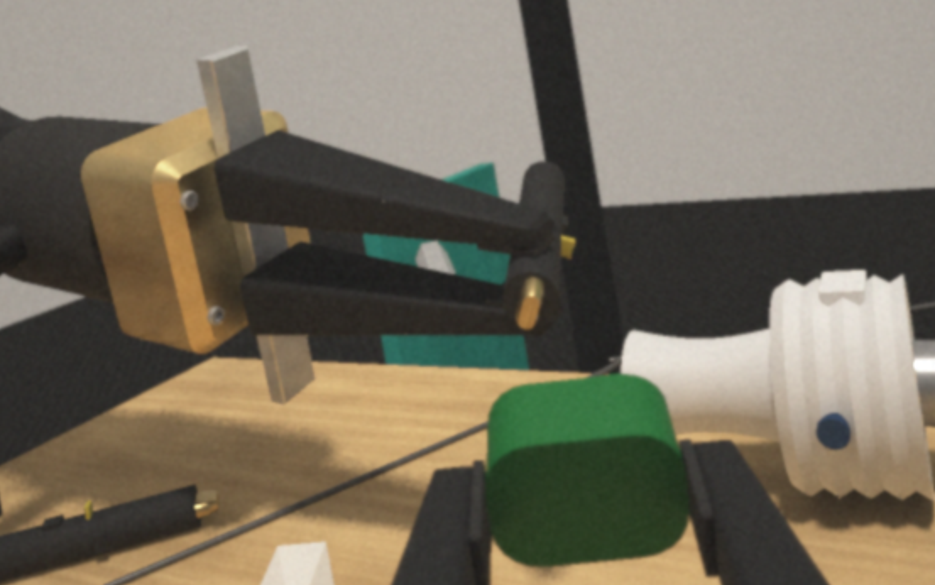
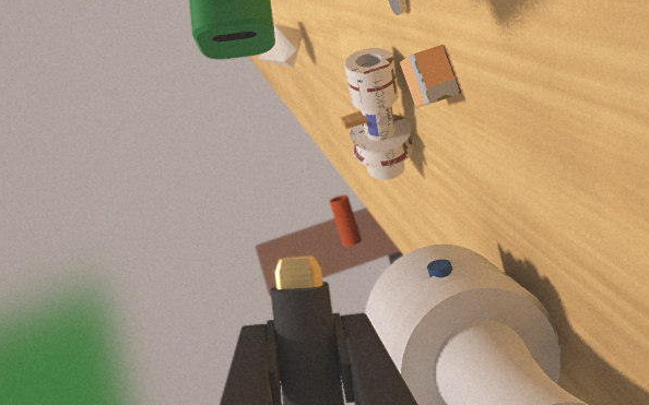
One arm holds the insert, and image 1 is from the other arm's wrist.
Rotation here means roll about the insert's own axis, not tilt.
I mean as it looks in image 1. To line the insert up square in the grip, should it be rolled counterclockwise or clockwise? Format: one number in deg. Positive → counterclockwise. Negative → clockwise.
20
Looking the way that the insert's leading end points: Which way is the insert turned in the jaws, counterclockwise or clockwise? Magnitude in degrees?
counterclockwise, 20°
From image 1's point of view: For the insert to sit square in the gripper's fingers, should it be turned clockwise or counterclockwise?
counterclockwise
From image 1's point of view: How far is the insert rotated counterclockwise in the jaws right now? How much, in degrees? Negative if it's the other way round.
-20
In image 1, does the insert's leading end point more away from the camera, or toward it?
toward
